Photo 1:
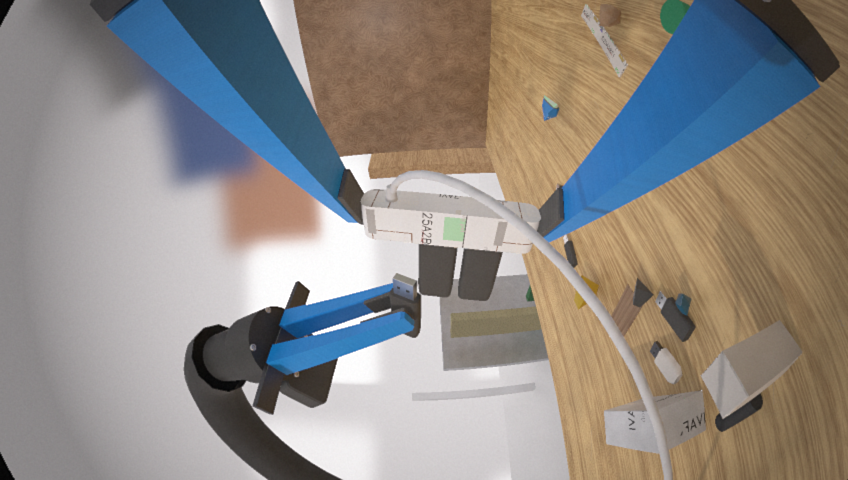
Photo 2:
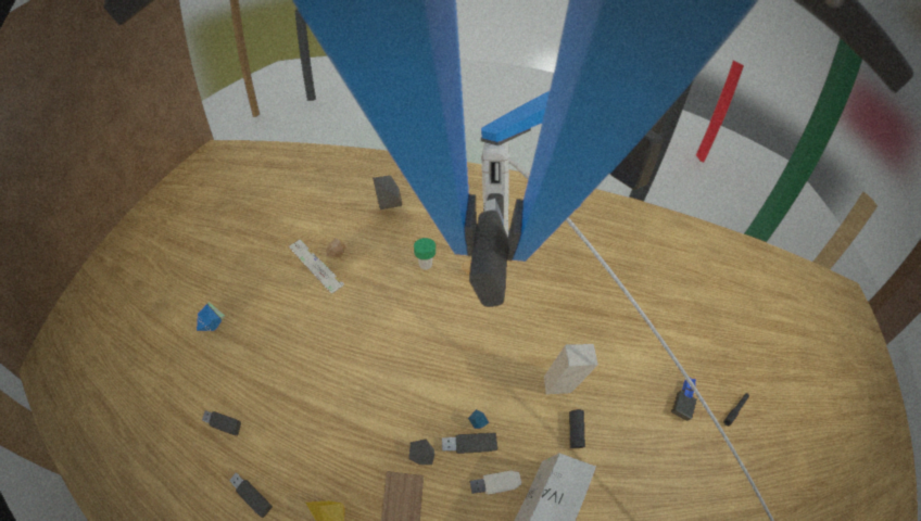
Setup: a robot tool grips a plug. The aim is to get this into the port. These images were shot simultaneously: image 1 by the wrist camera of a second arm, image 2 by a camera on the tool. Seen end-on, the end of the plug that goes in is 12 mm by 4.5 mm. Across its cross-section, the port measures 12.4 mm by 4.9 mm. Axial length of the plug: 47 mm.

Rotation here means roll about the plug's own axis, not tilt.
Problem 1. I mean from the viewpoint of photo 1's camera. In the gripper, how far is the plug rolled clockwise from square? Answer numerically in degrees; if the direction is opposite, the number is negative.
+24
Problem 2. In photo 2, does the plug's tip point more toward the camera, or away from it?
away
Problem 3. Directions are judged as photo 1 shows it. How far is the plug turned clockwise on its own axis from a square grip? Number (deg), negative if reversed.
+24
